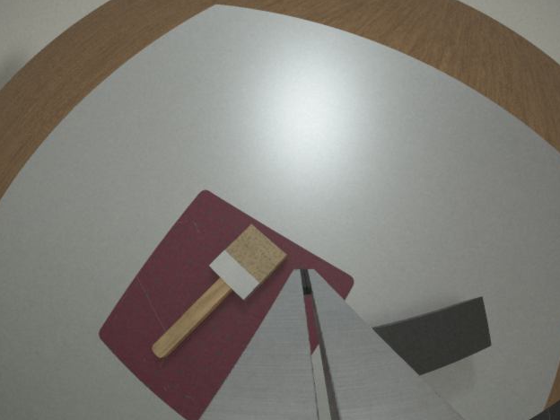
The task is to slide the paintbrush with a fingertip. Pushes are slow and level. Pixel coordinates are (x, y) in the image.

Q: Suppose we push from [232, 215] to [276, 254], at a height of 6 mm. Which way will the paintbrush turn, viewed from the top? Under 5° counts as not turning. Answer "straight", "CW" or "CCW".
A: CW
